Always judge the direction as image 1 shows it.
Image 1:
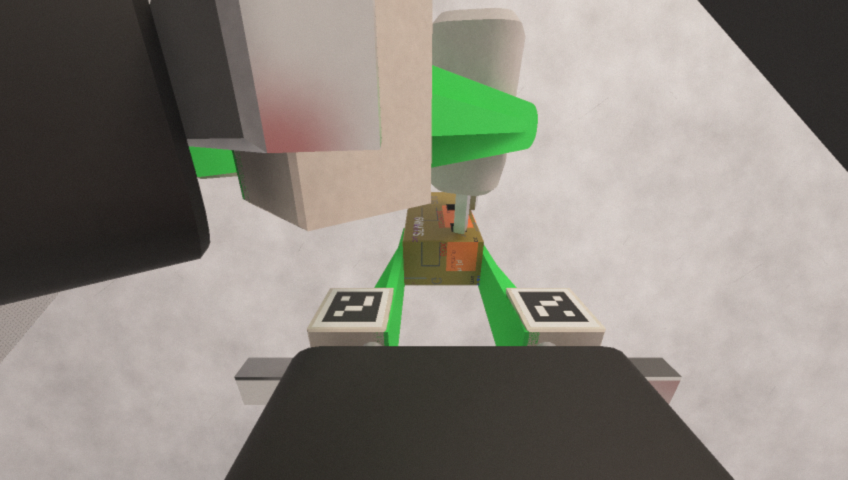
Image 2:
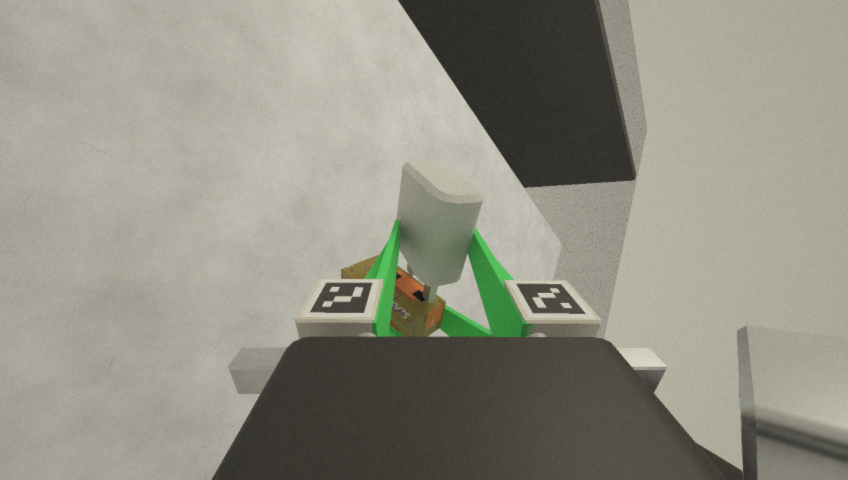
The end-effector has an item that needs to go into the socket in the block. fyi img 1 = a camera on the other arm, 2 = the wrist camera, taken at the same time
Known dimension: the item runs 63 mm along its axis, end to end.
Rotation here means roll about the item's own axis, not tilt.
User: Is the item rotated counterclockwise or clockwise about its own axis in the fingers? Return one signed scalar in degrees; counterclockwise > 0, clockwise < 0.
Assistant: 24
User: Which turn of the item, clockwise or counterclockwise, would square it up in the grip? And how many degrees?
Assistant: 24 degrees clockwise
